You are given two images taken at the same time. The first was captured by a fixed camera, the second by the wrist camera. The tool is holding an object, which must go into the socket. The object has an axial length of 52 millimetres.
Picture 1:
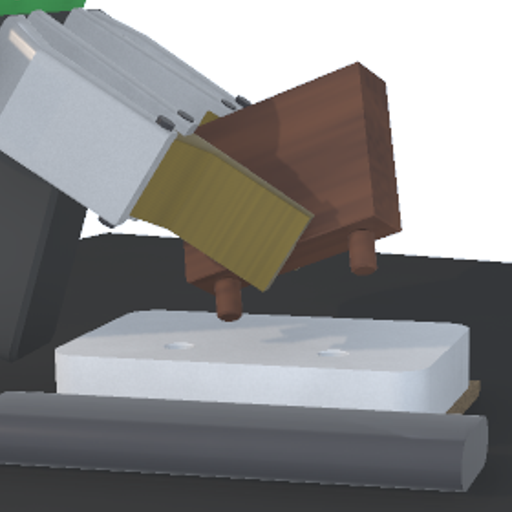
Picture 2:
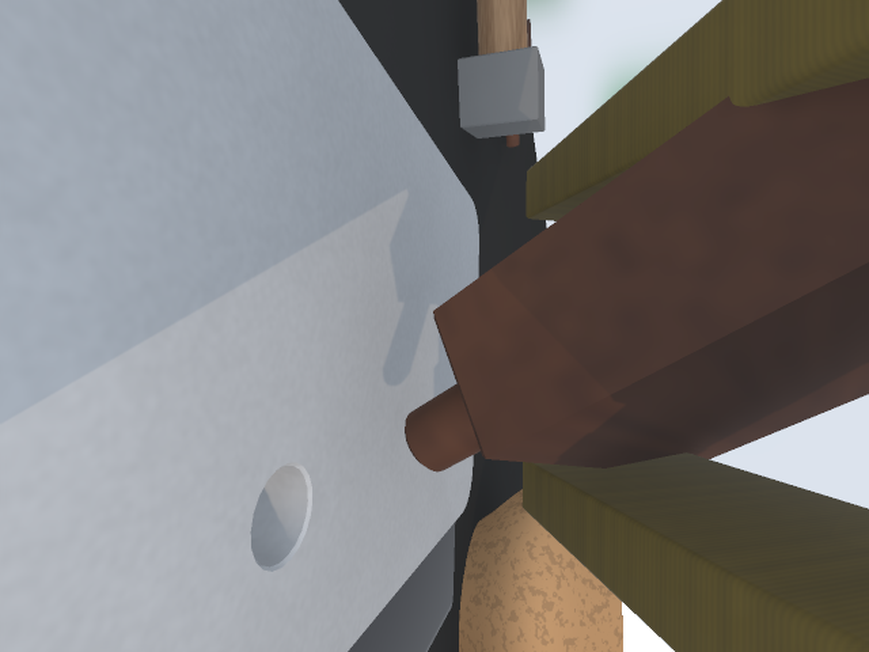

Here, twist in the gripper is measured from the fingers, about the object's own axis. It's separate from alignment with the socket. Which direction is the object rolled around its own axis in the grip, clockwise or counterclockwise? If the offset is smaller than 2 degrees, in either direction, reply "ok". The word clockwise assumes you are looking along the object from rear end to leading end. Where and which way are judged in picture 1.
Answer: Clockwise
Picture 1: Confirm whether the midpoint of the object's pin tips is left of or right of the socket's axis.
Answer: Right
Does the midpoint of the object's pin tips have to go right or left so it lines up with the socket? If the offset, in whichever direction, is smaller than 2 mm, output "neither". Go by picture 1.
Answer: Left
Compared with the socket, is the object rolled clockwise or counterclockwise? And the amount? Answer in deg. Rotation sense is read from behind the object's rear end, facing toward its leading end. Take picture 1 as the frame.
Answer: Clockwise, 16.1 degrees
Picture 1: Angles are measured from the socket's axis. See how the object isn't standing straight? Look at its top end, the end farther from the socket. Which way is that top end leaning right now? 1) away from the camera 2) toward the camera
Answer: 1
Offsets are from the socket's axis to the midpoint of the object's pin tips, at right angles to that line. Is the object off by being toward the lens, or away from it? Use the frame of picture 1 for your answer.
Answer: Toward the lens, 2.5 mm.
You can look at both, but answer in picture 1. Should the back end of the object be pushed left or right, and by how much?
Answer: Right, 3.3°
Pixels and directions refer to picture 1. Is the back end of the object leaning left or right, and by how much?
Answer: Left, 3.3°
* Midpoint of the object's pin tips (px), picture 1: (295, 294)
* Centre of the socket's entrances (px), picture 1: (255, 349)
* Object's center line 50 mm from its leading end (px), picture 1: (280, 115)
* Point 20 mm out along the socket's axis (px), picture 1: (253, 269)
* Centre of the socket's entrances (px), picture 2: (387, 463)
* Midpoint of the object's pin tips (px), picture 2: (520, 453)
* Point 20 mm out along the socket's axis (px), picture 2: (564, 482)
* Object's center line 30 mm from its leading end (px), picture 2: (759, 333)
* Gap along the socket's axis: 14.1 mm
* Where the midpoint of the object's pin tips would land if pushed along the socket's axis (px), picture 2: (417, 443)
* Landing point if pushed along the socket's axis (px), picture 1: (296, 351)
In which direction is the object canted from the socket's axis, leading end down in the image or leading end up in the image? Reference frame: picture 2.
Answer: Down
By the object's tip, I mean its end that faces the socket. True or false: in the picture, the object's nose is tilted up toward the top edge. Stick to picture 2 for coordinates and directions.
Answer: False
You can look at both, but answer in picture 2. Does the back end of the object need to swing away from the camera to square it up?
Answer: Yes
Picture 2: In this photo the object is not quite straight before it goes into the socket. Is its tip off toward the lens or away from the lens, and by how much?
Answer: Away from the lens, 21.3°
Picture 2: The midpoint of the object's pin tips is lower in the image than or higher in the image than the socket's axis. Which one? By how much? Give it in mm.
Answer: Higher, 2.8 mm
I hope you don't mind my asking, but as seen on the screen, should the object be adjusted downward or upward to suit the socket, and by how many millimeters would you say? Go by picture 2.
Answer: Downward, 2.8 mm
